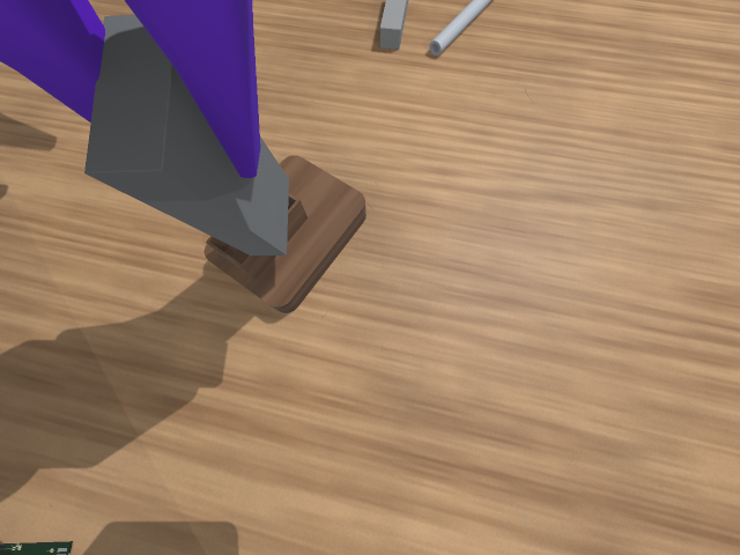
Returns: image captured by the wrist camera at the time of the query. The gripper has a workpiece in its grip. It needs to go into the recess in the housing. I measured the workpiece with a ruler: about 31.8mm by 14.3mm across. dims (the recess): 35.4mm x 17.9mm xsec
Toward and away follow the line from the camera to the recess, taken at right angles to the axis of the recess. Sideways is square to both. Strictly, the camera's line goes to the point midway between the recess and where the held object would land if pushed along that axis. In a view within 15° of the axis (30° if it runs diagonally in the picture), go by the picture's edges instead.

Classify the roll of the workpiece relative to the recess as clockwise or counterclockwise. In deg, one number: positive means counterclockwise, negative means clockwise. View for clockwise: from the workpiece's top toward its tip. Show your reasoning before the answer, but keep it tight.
Across its tip, its midline runs from (269, 255) to (271, 179)
Matched to the recess, that would run from (246, 249) to (293, 185)
So it's rolled about 35° counterclockwise
Final answer: +35

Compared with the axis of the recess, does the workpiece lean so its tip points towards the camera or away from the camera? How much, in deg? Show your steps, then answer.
Tip at (270, 217)
50 mm back along its center line: (196, 148)
If it were straight, that would be at (205, 118)
The difference has a component of 19.1 px towards the camera
At about 3.18 px/mm, that's 19.1 / 3.18 = 6.0 mm
Its top leans asin(6.0 / 50) = 7° that way, so its tip points away from the camera
Final answer: 7° away

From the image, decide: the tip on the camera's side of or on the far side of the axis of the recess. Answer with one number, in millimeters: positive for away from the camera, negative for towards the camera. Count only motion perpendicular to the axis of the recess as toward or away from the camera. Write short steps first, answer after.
Tip at (270, 217), recess at (253, 220)
Gap along the axis ≈ 5.7 mm
Pushed straight in, it lands at (274, 223)
Its miss has a component of 14.0 px towards the camera
Scale that way ≈ 2.08 px/mm
Offset = 14.0 / 2.08 = 6.7 mm
Final answer: -6.7

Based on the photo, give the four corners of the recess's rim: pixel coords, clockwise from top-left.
(264, 180), (296, 200), (241, 264), (209, 241)

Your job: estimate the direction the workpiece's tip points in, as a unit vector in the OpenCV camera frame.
[0.05, 0.14, 0.99]

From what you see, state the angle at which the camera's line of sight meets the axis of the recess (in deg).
35

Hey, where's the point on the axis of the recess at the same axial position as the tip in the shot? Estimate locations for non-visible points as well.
(248, 214)
